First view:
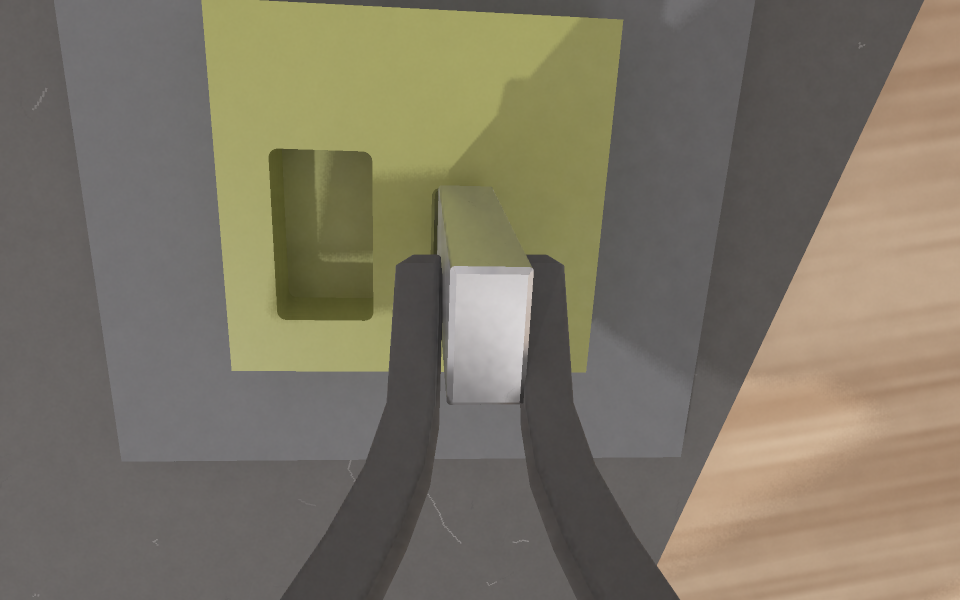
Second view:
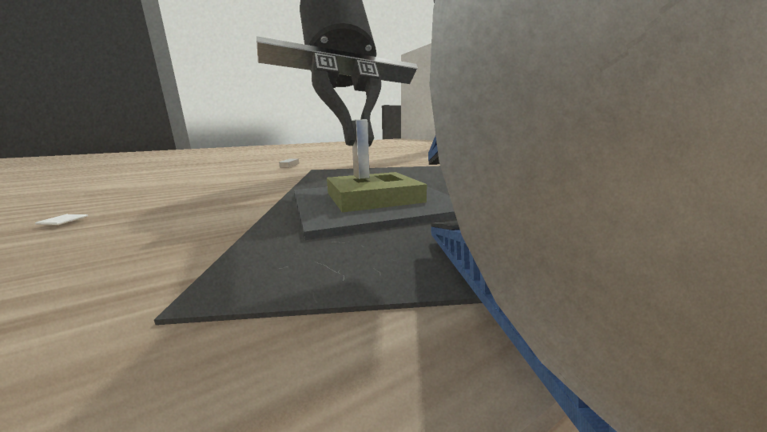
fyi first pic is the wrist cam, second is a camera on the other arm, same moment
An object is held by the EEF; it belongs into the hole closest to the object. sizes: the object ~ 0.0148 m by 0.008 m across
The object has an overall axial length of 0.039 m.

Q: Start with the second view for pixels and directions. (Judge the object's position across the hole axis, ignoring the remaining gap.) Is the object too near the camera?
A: Yes
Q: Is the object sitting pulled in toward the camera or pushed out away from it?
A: Pulled in toward the camera, 1.7 mm.
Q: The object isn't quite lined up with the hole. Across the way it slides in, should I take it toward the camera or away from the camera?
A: away
